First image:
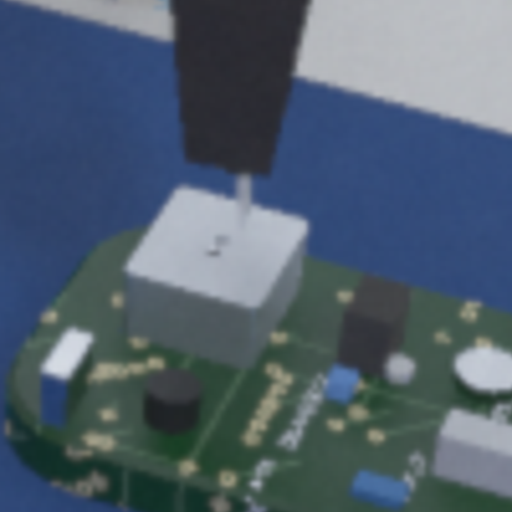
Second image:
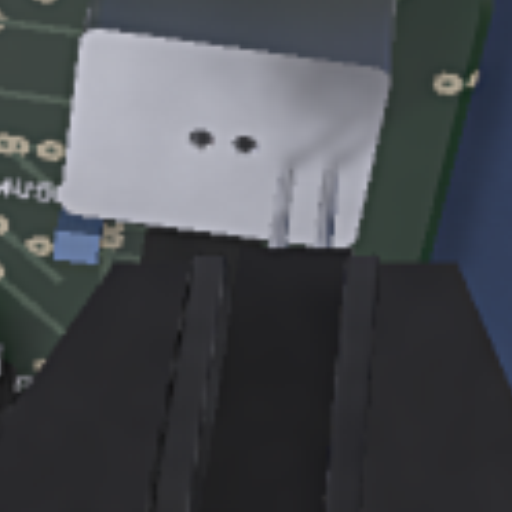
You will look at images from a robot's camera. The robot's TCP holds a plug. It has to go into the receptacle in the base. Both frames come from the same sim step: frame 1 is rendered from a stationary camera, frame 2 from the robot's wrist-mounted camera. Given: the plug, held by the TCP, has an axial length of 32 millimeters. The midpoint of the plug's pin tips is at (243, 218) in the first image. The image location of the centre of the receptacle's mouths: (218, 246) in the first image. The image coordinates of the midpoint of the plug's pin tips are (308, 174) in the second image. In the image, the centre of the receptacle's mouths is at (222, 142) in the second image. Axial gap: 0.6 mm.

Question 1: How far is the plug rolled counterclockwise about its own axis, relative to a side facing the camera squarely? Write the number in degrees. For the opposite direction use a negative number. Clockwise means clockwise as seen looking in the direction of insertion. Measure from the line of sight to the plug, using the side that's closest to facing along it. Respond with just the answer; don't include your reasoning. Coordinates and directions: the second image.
7

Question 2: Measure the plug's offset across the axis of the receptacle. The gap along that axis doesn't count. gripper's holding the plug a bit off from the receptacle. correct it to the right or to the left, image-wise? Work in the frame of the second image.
to the left

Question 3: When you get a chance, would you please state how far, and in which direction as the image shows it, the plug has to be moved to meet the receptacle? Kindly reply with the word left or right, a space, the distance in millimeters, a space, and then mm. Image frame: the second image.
left 5.2 mm

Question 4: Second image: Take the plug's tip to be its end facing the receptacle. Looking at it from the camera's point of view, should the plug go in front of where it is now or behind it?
front

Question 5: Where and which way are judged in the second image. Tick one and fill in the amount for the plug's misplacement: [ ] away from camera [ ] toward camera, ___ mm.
Away from camera, 1.2 mm

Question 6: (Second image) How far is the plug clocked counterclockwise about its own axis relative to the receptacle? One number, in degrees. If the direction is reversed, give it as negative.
11

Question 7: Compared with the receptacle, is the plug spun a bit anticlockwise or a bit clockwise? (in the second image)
anticlockwise

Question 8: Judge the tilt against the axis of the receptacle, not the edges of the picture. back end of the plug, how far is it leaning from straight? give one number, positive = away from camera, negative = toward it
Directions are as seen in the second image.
-3°

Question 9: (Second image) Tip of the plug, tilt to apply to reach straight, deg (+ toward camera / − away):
3°

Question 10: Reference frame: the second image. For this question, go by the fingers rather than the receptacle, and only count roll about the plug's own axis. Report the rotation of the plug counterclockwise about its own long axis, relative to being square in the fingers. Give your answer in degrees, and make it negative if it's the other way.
0
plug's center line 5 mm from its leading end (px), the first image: (245, 178)
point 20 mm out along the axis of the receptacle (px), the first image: (235, 79)
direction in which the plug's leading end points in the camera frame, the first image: [-0.04, 0.69, 0.72]
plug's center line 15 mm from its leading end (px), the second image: (284, 384)
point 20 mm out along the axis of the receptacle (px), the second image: (174, 445)
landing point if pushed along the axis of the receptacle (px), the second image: (309, 167)
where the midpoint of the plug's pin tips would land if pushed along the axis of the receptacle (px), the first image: (243, 223)

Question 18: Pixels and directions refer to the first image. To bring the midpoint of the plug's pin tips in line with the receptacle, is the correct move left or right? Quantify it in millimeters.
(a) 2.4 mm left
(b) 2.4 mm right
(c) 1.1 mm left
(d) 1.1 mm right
a

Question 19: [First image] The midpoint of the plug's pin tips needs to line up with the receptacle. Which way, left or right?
left
